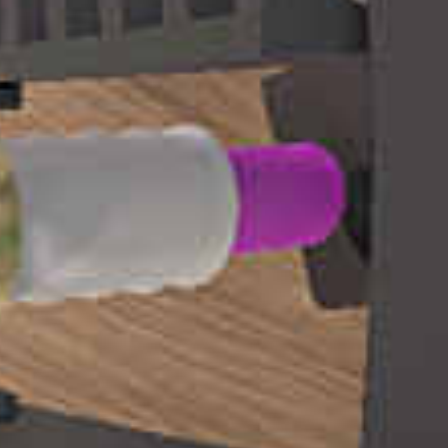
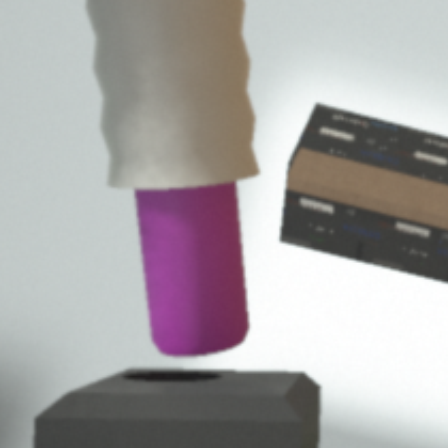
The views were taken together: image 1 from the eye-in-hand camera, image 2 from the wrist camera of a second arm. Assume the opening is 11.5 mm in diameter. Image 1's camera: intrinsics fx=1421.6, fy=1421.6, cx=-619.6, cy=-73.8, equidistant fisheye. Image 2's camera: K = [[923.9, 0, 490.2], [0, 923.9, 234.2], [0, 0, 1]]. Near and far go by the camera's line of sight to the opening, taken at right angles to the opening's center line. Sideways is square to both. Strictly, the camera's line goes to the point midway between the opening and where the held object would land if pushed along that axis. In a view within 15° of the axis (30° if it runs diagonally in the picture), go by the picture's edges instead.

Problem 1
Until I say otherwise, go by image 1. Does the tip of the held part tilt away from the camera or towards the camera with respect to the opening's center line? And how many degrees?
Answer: 8° away
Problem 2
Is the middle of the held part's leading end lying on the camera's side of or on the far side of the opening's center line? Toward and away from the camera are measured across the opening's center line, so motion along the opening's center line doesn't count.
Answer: Far side
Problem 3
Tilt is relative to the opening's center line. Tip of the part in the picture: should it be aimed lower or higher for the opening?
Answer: higher
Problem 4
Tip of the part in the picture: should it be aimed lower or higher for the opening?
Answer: higher
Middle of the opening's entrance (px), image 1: (374, 216)
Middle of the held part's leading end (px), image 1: (315, 192)
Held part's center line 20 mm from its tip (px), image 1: (182, 206)
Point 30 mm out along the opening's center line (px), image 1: (167, 309)
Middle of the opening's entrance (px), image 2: (173, 376)
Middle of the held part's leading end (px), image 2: (202, 343)
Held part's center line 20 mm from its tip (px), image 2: (184, 173)
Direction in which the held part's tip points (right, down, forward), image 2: [0.04, 0.98, 0.19]
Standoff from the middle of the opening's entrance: 4.3 mm
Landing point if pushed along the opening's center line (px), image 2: (201, 381)
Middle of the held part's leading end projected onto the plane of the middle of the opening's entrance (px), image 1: (342, 181)
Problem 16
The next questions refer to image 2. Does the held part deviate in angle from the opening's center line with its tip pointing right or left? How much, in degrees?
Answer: 8° right
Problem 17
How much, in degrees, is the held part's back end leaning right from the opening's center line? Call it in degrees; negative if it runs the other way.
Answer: -8
